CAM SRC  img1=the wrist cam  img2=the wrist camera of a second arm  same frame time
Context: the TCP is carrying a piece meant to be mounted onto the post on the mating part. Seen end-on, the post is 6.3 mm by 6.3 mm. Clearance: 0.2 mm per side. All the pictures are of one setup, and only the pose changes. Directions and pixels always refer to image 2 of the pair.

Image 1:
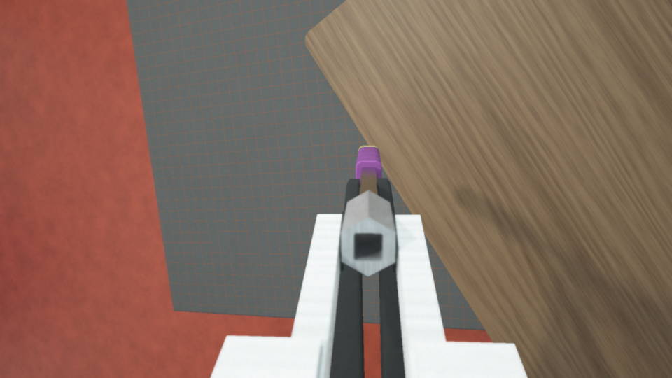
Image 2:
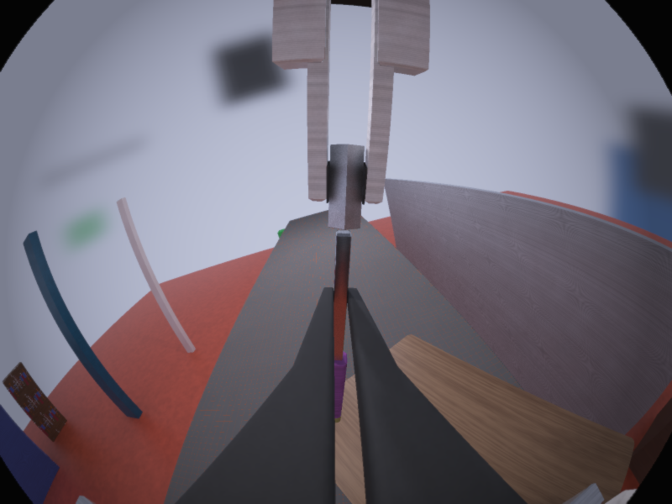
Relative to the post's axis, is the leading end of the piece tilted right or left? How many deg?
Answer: 0.0°

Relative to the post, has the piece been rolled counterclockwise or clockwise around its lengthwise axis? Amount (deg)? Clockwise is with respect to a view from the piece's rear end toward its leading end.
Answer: 0.0°

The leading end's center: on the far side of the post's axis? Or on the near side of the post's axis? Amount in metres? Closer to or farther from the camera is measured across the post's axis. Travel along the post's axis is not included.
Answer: 0.0000 m
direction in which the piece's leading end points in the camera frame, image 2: [-0.03, 0.92, 0.39]

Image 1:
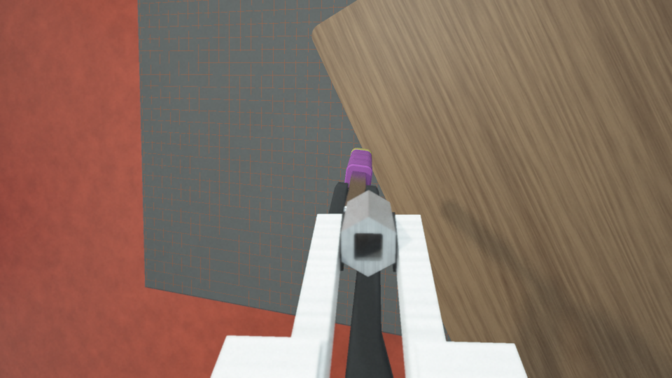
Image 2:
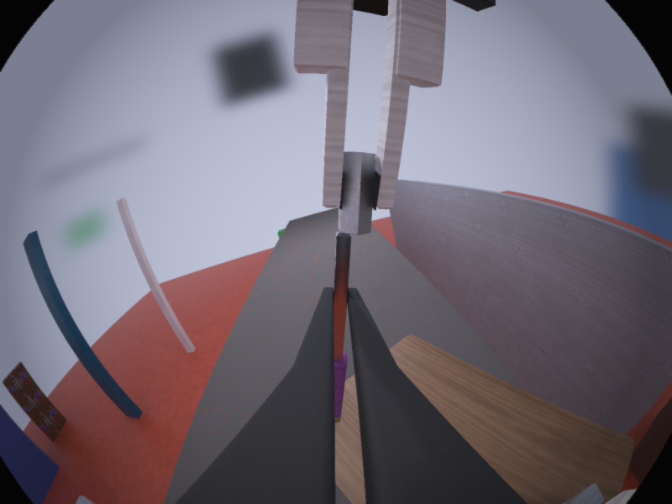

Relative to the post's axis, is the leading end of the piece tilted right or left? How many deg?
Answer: 0.0°

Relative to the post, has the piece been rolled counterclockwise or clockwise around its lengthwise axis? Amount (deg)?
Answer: counterclockwise, 7.4°

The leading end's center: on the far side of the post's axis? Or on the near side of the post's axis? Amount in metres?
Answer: far side, 0.0024 m
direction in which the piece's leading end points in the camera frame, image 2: [-0.03, 0.92, 0.39]

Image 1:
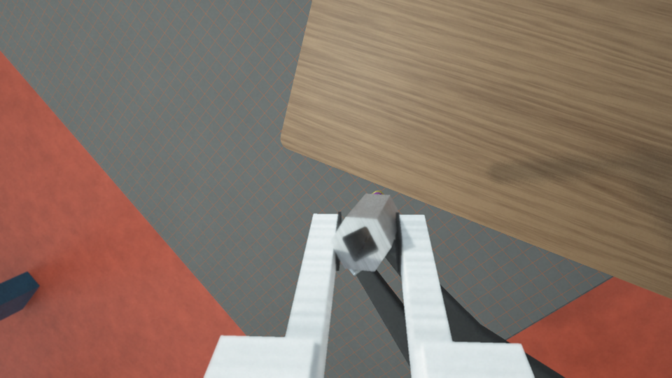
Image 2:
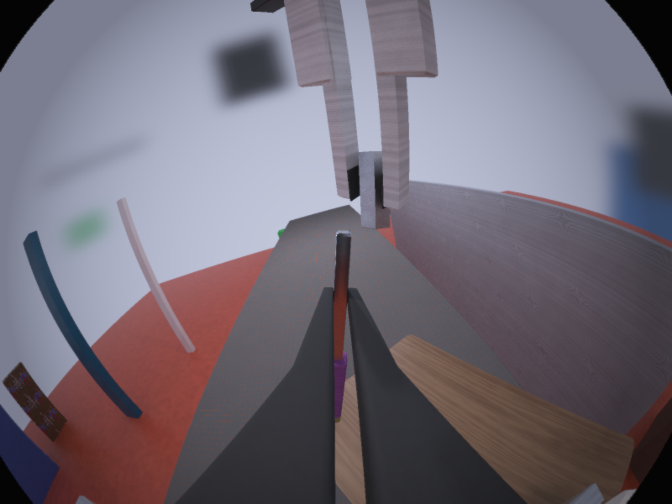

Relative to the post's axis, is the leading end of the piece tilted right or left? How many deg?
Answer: right, 5.2°

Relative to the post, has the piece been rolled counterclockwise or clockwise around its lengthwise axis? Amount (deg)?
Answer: clockwise, 9.4°

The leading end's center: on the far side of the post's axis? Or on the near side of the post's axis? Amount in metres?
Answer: far side, 0.0096 m
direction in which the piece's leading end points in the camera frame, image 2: [0.07, 0.92, 0.39]

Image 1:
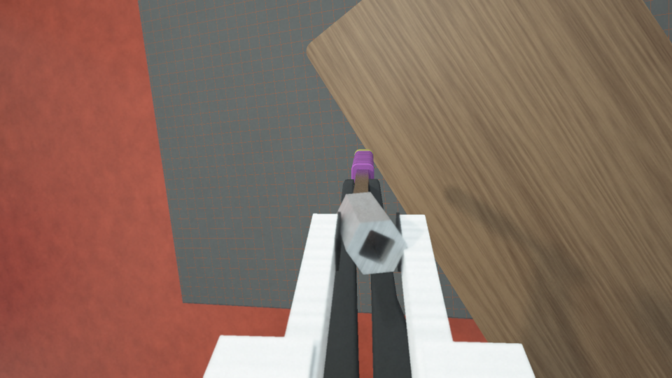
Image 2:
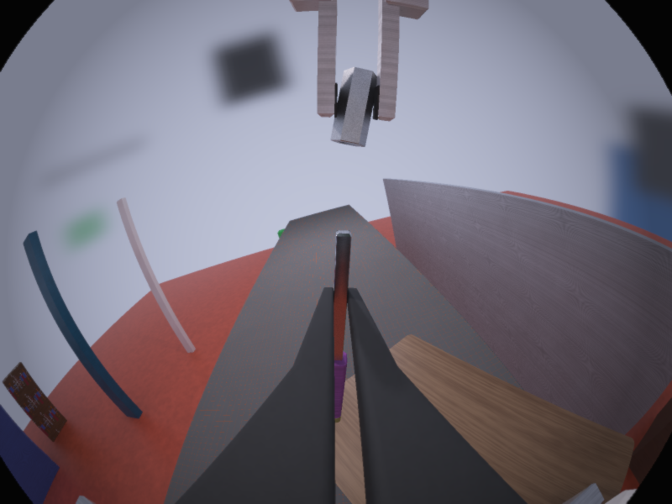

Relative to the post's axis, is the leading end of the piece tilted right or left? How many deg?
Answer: left, 8.4°

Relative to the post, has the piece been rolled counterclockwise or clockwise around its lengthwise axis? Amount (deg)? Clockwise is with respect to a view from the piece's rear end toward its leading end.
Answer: clockwise, 26.0°

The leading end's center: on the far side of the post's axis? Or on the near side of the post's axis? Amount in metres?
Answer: far side, 0.0062 m
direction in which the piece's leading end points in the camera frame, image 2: [-0.17, 0.90, 0.40]
